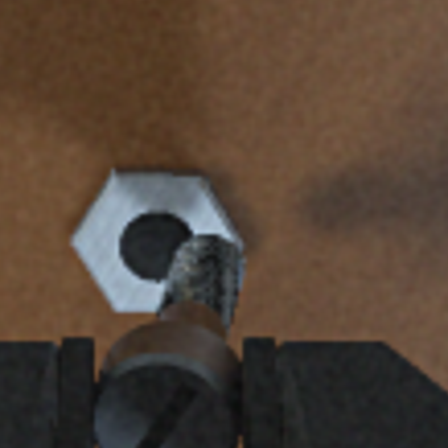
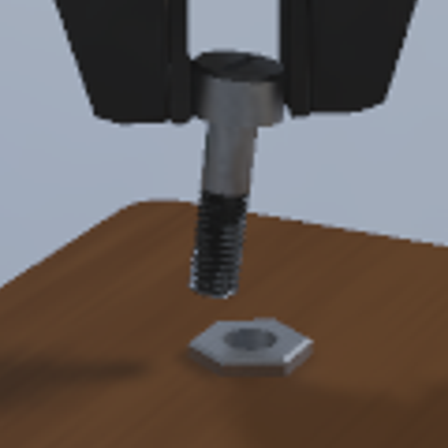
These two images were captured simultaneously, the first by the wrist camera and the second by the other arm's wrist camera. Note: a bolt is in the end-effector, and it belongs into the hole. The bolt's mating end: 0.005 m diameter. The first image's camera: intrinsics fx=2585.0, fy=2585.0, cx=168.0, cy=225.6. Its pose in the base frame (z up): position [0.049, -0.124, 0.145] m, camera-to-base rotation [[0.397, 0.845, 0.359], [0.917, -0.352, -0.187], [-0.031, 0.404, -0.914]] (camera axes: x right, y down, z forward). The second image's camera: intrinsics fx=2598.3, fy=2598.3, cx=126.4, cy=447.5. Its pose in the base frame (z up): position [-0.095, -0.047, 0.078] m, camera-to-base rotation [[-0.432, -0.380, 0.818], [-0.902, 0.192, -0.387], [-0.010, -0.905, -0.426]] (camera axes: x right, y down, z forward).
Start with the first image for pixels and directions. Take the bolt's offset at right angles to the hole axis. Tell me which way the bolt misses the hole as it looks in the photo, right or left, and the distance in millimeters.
Right, 3.7 millimeters
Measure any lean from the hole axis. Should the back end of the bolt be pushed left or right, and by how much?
Right, 6.0°
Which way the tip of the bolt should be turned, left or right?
It should be turned to the left.
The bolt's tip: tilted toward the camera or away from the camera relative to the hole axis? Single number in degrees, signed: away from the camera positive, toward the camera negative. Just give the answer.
-1.3
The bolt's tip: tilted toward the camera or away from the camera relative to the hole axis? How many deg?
toward, 1.3°
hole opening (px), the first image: (157, 247)
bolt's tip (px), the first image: (209, 264)
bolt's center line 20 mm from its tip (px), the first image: (169, 403)
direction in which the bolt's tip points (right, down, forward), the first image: [0.14, -0.42, 0.90]
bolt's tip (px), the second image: (213, 289)
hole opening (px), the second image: (250, 339)
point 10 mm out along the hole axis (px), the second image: (251, 244)
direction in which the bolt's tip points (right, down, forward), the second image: [-0.10, 0.91, 0.40]
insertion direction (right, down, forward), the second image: [0.01, 0.90, 0.43]
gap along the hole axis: 0.0059 m
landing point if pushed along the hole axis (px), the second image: (213, 345)
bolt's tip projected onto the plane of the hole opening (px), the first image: (211, 229)
